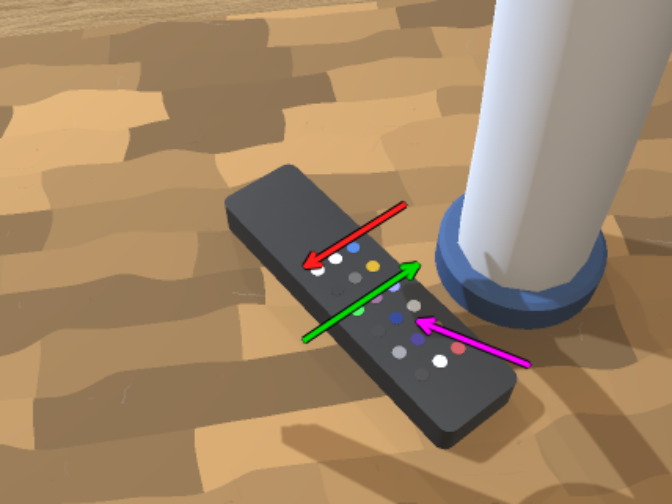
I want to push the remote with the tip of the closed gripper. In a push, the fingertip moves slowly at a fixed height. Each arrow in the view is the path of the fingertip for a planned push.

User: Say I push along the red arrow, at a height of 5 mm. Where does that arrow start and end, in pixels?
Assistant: From (403, 204) to (306, 266)

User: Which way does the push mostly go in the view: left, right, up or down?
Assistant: left

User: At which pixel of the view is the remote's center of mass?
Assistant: (359, 294)

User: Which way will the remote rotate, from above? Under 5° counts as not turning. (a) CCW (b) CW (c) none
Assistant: a
